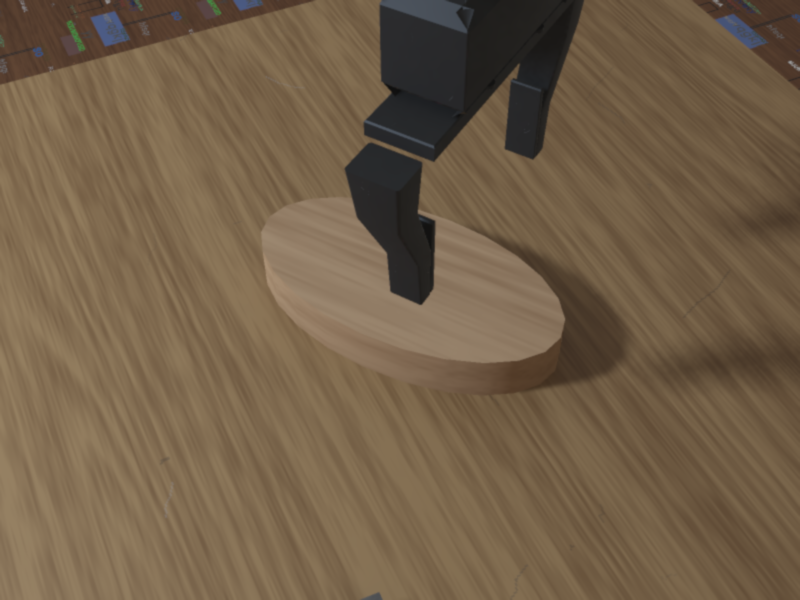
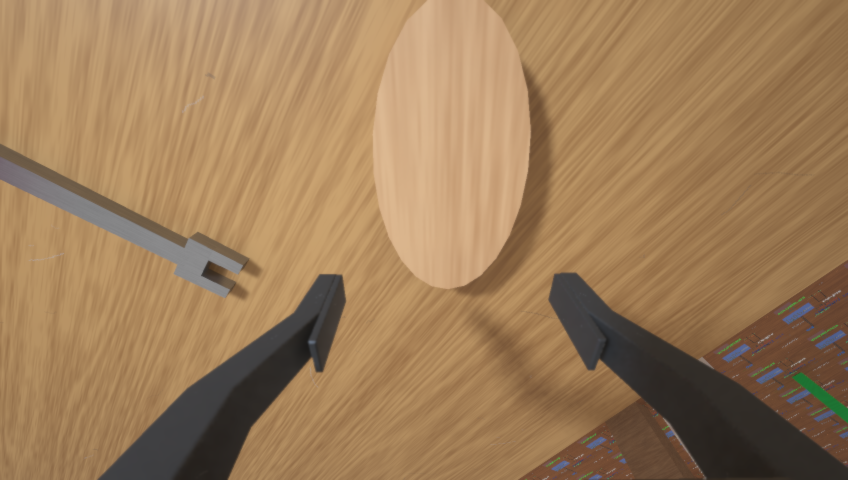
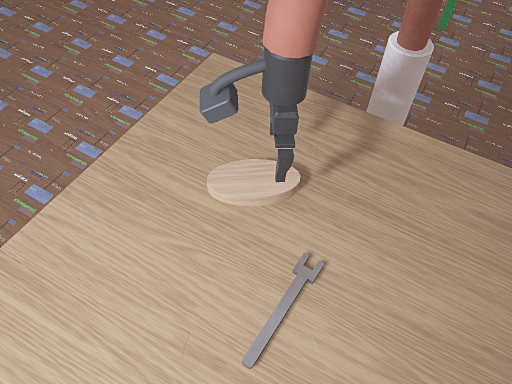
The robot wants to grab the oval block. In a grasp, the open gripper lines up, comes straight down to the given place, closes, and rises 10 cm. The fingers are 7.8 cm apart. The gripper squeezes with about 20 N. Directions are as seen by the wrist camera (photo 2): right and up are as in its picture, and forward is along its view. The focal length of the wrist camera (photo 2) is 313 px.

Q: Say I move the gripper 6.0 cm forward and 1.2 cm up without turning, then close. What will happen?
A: It's held firmly, and lifts cleanly.

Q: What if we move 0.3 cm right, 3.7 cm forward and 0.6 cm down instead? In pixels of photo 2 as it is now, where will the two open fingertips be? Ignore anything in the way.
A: [369, 287] and [526, 287]

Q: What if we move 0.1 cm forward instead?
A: [345, 287] and [549, 286]

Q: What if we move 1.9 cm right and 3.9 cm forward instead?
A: [402, 275] and [557, 274]

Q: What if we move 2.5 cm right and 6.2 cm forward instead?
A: [414, 271] and [549, 270]

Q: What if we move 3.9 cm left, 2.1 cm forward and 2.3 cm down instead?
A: [268, 332] and [443, 331]

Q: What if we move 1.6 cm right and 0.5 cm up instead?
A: [386, 274] and [592, 273]

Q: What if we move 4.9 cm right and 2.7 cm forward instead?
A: [464, 278] and [632, 278]
